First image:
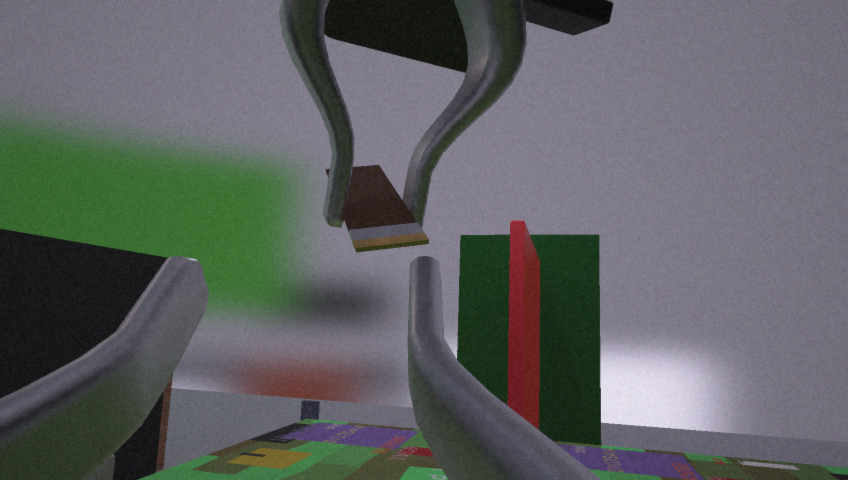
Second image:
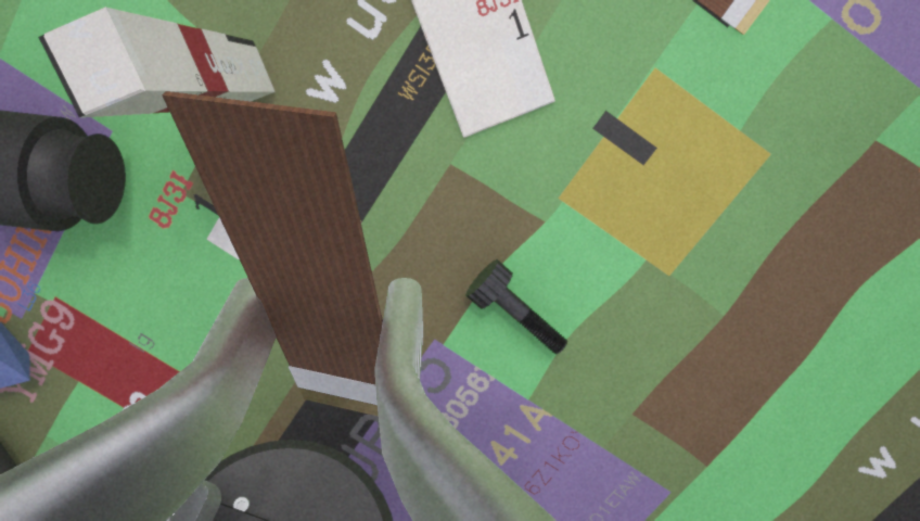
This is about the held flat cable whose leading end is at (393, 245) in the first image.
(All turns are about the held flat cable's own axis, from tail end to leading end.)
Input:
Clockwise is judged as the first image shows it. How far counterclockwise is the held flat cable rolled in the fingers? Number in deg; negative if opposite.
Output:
+15
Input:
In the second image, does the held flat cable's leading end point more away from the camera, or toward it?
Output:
Away
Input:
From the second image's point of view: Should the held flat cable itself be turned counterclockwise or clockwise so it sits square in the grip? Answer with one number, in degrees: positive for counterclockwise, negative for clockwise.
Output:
+15
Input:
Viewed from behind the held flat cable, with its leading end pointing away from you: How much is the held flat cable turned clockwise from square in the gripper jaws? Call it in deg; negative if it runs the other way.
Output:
+15
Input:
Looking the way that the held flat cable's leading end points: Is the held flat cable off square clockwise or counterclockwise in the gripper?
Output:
Clockwise
